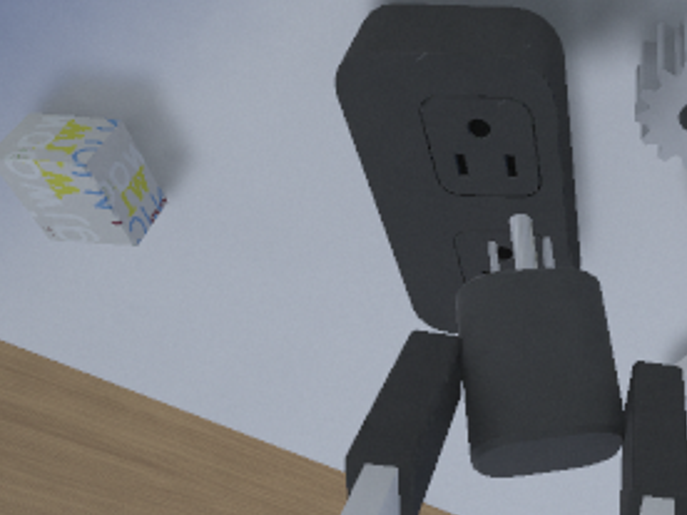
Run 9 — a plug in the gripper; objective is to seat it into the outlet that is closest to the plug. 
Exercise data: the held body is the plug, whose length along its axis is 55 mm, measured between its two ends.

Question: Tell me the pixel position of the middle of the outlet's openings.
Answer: (483, 149)
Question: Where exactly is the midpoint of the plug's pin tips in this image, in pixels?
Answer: (519, 233)
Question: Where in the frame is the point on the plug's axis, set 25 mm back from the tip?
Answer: (532, 328)
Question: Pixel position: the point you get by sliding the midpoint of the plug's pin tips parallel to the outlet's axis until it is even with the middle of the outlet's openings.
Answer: (532, 163)
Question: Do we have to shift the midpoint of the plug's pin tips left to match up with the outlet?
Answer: Yes
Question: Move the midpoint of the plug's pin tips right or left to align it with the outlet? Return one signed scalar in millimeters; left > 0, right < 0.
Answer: 13
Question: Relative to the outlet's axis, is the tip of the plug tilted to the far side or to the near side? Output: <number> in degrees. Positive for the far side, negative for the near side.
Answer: -11
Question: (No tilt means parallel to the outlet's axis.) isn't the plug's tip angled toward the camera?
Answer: yes
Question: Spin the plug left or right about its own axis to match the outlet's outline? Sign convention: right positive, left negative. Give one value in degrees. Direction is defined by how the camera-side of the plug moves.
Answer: -8
